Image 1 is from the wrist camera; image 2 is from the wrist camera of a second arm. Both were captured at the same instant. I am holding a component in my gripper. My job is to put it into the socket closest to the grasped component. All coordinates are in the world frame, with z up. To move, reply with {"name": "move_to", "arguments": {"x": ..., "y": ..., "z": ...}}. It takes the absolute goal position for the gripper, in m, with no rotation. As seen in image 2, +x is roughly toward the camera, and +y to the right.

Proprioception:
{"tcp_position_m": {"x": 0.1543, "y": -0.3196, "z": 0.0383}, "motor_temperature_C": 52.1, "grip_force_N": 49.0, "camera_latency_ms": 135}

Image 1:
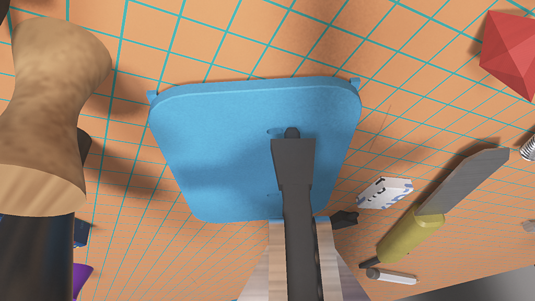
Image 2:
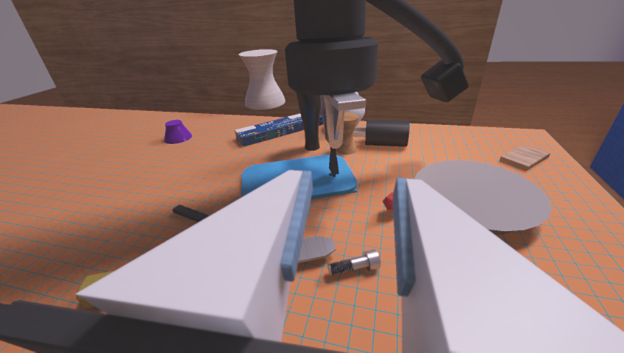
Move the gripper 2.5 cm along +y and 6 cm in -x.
{"name": "move_to", "arguments": {"x": 0.0943, "y": -0.2946, "z": 0.0383}}
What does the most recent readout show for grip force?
49.0 N
